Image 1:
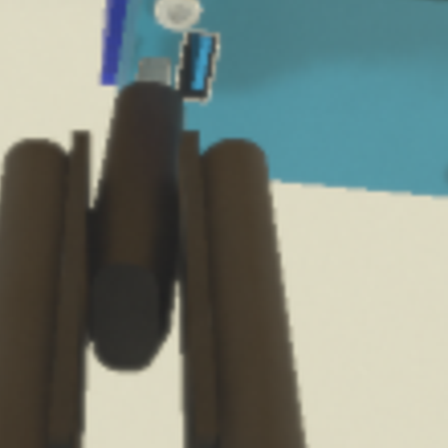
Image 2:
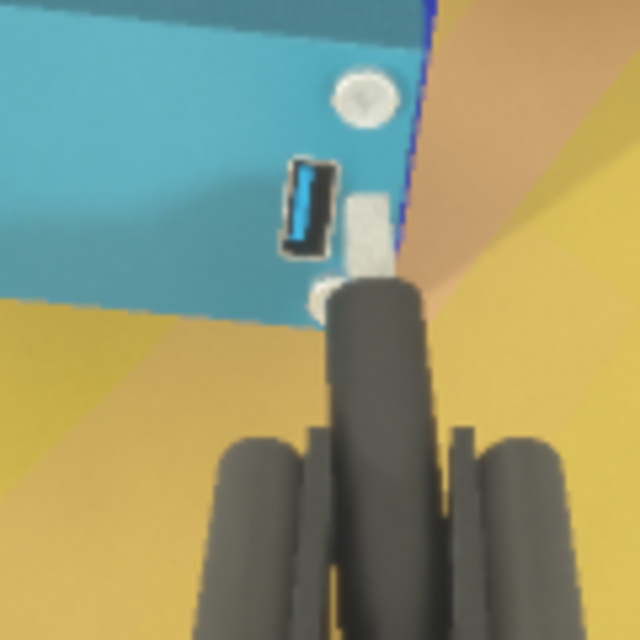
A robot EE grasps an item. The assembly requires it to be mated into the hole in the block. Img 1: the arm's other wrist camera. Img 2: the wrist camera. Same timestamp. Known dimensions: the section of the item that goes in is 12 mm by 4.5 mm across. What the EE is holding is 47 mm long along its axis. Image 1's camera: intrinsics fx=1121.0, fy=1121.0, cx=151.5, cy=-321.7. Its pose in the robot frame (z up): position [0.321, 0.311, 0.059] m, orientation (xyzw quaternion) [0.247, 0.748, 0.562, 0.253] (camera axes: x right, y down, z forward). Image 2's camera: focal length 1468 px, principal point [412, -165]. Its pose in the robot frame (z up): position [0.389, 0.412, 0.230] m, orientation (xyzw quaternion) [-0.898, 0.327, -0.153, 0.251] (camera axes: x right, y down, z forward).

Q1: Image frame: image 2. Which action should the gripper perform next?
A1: Swing the item's rear end 5° left and 14° to the near side, pivoting on its tip. Turn it 7° clockwise, as seen from its rear end. Move the item 0.0062 m left and 0.0013 m to the far side. Then guide it straight in.
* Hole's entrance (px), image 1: [196, 66]
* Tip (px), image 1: [154, 95]
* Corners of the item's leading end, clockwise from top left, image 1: [139, 55], [171, 57], [169, 135], [138, 134]
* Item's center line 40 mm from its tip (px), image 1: [130, 273]
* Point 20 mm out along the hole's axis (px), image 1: [203, 170]
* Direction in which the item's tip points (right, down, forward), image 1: [0.07, -0.12, 0.99]
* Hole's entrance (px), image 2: [309, 209]
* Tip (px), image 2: [366, 231]
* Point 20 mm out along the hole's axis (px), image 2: [297, 333]
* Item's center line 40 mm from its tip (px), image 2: [394, 612]
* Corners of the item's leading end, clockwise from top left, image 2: [344, 194], [388, 192], [386, 266], [345, 269]
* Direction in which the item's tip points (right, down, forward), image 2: [-0.09, -0.58, 0.81]
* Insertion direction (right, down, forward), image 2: [-0.01, -0.36, 0.93]
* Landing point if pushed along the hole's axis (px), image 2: [367, 202]
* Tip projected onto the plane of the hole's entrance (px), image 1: [154, 71]
